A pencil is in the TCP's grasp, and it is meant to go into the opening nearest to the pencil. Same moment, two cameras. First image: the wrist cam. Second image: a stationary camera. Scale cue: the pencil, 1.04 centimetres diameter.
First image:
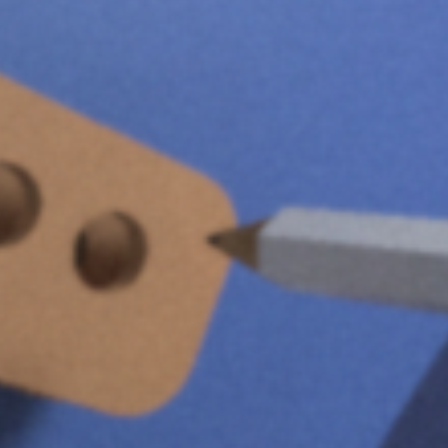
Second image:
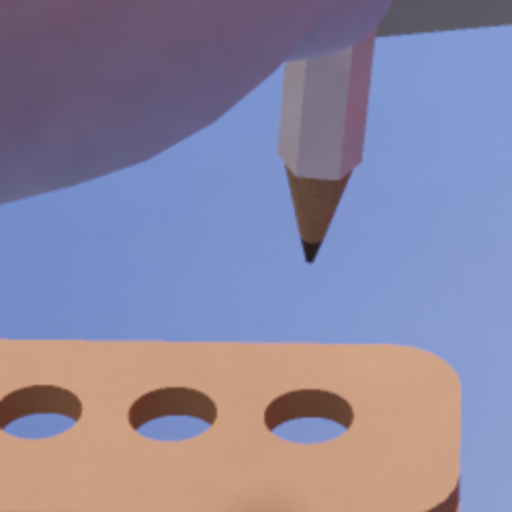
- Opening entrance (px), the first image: (111, 251)
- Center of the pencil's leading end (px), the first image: (208, 239)
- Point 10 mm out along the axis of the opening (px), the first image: (147, 253)
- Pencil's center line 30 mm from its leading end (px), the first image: (370, 258)
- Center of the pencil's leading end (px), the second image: (309, 261)
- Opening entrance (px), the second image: (308, 416)
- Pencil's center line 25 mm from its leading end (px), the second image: (325, 92)
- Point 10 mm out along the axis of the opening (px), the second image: (306, 354)
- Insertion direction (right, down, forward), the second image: [0.05, 0.79, 0.61]
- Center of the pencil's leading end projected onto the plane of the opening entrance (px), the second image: (313, 404)
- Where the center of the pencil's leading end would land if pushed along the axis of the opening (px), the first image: (120, 237)

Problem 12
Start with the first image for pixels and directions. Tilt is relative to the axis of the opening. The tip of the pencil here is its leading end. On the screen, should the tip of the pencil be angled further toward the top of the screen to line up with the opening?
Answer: No

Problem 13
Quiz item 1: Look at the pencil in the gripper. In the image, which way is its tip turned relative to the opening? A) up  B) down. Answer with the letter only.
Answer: A

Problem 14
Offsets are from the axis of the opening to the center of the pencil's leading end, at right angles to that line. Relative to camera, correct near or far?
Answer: Near

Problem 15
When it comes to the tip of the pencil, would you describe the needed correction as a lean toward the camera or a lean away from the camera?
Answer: Away

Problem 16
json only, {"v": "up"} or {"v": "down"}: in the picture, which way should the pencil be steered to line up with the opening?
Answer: {"v": "down"}

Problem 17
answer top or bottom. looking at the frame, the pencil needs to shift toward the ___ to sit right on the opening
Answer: bottom
